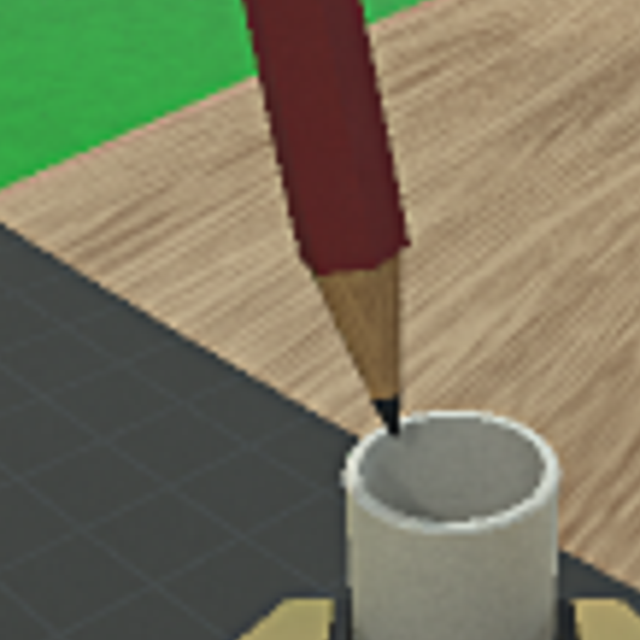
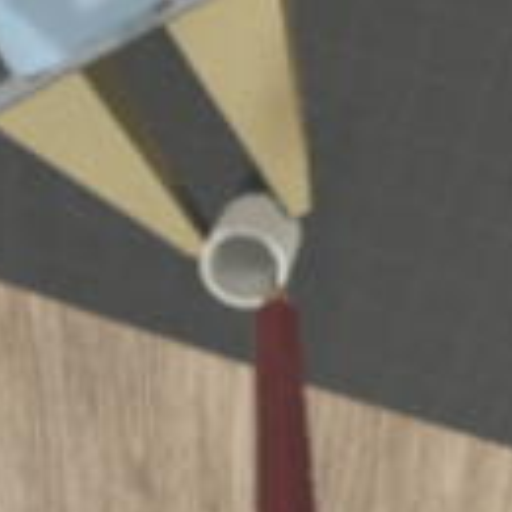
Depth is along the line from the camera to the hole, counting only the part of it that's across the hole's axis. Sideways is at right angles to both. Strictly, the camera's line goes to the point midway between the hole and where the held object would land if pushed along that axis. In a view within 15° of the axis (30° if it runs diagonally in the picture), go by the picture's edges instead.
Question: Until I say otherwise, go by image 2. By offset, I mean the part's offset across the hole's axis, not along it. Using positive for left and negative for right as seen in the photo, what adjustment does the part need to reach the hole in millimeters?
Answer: +8 mm
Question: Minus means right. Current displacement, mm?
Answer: -8 mm
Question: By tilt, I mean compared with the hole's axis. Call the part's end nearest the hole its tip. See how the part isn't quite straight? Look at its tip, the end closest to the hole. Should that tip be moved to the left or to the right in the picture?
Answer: Right
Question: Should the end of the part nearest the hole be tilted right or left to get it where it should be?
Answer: right
